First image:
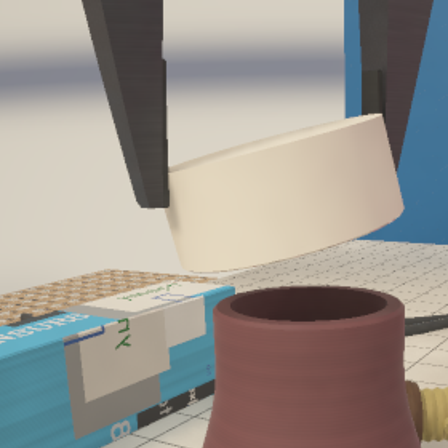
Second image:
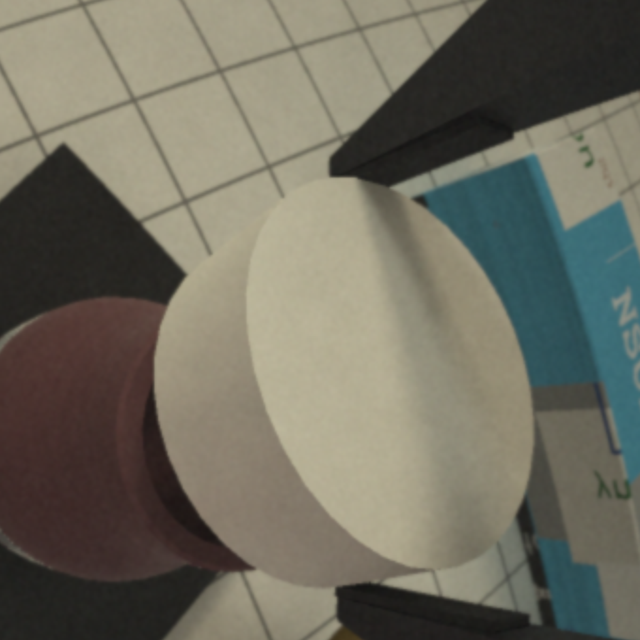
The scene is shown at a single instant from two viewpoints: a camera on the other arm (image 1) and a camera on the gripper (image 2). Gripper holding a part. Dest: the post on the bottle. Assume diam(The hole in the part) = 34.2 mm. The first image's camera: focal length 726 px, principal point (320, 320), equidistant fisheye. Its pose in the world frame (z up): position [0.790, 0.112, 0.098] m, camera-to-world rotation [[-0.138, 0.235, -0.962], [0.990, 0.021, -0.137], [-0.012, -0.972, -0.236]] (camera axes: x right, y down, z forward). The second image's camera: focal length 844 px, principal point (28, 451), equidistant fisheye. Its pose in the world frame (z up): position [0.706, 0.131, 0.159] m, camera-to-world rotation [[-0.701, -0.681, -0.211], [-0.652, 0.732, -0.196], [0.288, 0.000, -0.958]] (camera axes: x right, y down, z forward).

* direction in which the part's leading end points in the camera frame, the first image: [0.24, 0.92, 0.30]
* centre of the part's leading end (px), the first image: (292, 234)
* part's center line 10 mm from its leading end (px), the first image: (276, 177)
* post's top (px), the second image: (244, 434)
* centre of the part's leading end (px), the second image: (307, 408)
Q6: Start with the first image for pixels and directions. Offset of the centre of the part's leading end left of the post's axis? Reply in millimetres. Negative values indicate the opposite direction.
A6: +2.6
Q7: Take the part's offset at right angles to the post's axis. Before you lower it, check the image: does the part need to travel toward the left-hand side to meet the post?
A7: No
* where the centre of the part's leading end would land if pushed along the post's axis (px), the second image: (250, 413)
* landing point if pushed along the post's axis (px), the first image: (293, 303)
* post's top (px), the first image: (308, 302)
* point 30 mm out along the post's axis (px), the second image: (414, 429)
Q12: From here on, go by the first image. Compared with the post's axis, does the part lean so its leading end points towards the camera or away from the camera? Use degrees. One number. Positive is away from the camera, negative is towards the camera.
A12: +4
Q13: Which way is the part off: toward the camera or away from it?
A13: Toward the camera, 0.8 mm.
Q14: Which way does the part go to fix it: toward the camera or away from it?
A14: Away from the camera, 0.8 mm.
